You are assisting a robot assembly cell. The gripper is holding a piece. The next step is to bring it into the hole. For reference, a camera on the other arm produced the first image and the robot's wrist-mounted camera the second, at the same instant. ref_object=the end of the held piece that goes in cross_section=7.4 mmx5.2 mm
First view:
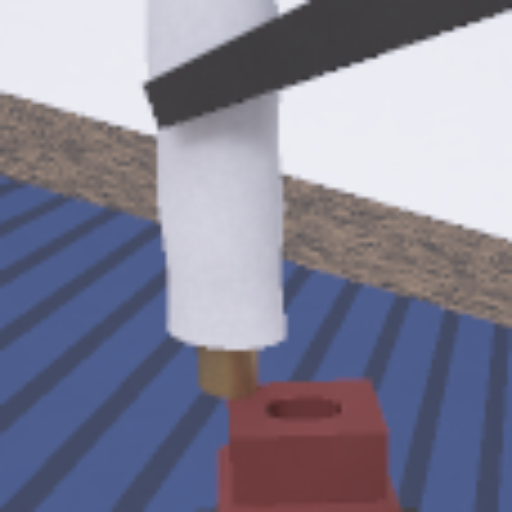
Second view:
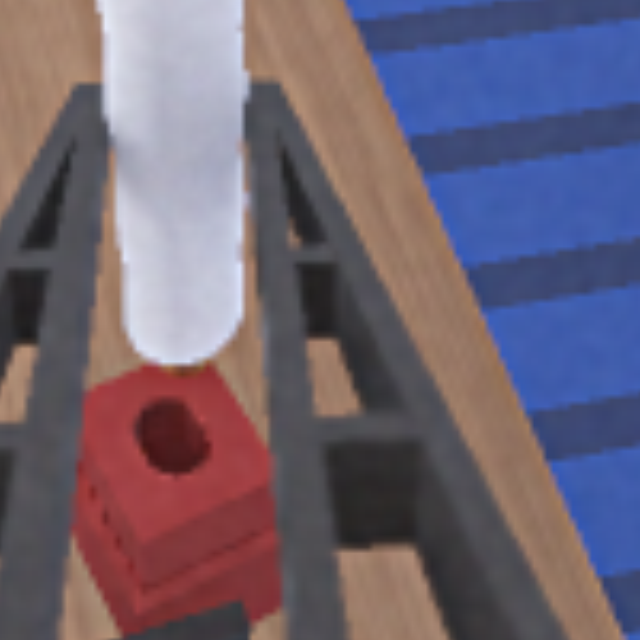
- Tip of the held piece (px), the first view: (228, 388)
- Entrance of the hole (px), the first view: (303, 407)
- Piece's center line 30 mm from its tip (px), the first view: (215, 105)
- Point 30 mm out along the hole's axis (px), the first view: (302, 114)
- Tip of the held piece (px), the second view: (186, 346)
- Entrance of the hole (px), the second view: (171, 435)
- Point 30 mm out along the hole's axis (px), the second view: (160, 223)
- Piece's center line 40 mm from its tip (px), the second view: (174, 41)
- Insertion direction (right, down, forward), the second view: [0.02, 0.73, 0.68]
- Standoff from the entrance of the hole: 0.2 mm
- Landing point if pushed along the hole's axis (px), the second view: (186, 347)
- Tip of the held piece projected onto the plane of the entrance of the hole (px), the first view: (228, 389)
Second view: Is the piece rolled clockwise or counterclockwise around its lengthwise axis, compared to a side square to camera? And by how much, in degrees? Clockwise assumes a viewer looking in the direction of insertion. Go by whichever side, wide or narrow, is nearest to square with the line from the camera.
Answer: Clockwise, 16 degrees
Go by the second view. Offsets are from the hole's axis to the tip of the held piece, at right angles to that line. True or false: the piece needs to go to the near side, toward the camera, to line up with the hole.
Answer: True
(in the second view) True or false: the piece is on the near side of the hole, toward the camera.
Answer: False
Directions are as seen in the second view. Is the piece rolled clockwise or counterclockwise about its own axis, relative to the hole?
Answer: Clockwise
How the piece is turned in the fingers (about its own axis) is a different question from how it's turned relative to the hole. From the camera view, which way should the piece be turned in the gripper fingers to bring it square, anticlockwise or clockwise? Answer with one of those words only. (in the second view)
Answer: anticlockwise
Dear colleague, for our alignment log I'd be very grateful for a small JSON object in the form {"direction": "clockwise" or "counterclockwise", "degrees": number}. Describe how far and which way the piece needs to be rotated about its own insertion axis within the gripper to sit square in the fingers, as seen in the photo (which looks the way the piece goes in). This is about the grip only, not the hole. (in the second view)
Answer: {"direction": "counterclockwise", "degrees": 15}
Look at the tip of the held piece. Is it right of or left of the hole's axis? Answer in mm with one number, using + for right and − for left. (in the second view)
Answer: +1.8
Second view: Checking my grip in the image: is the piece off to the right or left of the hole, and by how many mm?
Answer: Right, 1.8 mm
